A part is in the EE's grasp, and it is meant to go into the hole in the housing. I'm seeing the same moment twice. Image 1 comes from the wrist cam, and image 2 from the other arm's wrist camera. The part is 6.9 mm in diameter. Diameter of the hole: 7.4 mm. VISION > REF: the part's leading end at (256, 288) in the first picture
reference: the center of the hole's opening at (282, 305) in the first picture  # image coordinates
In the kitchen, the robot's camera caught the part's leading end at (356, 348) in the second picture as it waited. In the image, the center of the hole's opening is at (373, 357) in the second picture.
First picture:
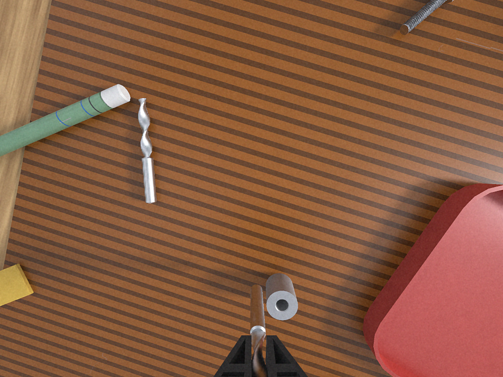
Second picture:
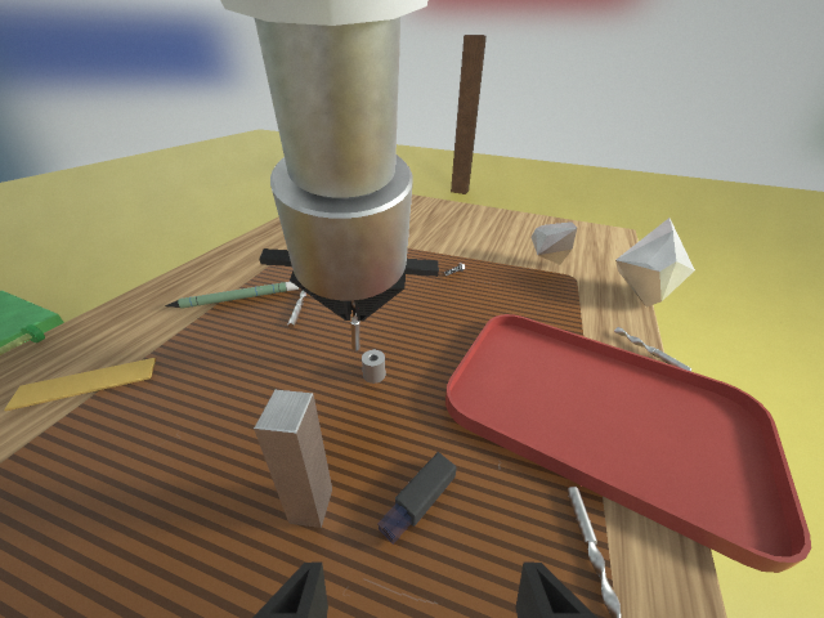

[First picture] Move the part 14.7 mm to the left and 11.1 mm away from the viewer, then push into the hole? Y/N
No. That move goes the wrong way. Swing the part's back end 3 deg to the left and 3 deg toward the viewer, pivoting on its leading end. Shift the part 14.7 mm to the right and 11.1 mm away from the viewer. Then slide it straight in.
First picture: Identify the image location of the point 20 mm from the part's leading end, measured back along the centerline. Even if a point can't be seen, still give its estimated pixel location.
(257, 315)
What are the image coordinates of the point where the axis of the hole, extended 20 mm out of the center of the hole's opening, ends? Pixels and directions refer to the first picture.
(286, 333)
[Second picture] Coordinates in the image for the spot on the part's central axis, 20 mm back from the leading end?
(355, 330)
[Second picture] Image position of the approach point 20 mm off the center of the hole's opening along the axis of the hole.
(372, 338)
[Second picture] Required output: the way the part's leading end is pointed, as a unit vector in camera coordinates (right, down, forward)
[-0.07, 0.79, 0.61]
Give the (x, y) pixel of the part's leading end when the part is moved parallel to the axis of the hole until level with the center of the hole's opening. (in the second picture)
(356, 348)
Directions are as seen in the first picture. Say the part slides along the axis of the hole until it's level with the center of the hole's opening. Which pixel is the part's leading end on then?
(256, 288)
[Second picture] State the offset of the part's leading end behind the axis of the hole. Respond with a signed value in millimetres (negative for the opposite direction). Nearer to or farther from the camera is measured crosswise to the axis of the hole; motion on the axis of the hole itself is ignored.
12.6
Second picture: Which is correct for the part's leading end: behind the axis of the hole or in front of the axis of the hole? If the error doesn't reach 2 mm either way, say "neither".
behind
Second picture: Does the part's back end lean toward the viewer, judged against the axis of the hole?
yes
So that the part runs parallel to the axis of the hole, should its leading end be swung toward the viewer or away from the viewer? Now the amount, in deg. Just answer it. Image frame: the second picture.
4 deg toward
